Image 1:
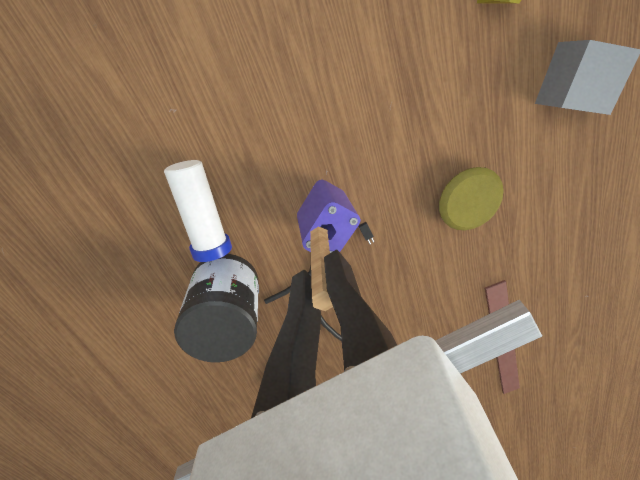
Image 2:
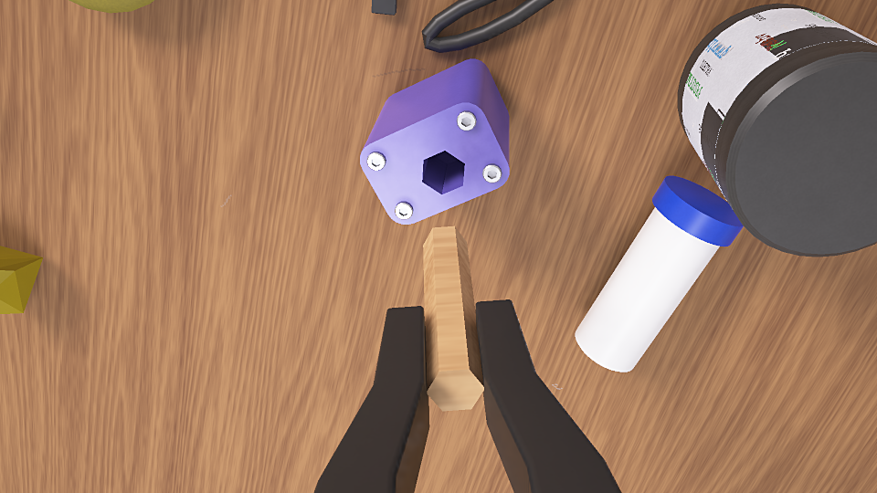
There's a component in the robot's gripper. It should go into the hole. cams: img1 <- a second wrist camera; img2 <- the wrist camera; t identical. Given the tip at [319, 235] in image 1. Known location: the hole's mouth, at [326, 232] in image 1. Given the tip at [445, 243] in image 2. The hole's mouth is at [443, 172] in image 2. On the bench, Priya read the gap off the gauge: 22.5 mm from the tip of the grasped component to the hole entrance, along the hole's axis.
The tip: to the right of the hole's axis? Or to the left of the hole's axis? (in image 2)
Right
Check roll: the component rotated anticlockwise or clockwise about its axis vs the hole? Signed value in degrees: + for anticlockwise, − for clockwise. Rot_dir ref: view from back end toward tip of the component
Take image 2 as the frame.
-23
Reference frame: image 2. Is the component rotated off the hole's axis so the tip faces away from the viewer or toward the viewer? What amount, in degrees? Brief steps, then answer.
If it were straight, the component would be seen about 28° from end-on
It's seen about 29° from end-on
Its back end leans 29 - 28 = 1° away from the viewer, so its tip points toward the viewer
Answer: Toward, 1°
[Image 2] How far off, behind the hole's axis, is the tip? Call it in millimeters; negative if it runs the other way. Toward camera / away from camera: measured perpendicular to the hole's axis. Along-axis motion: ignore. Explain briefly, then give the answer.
Image 2: tip at [445, 243], hole at [443, 172]
Image 1: tip at [319, 235], hole at [326, 232]
Let g be the gap along the axis, d the offset away from image 2's camera, and s the offset to the right in image 2
s ≈ 4.1 mm
In image 2 it looks 19.7 mm out along the axis: 0.38 g + 0.92 d - 0.02 s = 19.7
In image 1 it looks 0.1 mm out along the axis: 0.46 g - 0.88 d + 0.07 s = 0.1
Solving: g = 22.8 mm, d = 12.1 mm
Answer: 12.1
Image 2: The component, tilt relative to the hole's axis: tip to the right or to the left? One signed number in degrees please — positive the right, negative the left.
-6
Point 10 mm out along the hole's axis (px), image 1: [328, 238]
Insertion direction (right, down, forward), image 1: [-0.14, -0.46, 0.88]
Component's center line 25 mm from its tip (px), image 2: [448, 290]
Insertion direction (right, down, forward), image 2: [0.07, -0.47, 0.88]
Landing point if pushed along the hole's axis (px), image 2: [450, 210]
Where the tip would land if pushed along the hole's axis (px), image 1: [314, 220]
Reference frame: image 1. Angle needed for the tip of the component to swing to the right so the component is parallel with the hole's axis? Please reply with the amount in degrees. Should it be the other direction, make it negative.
-6
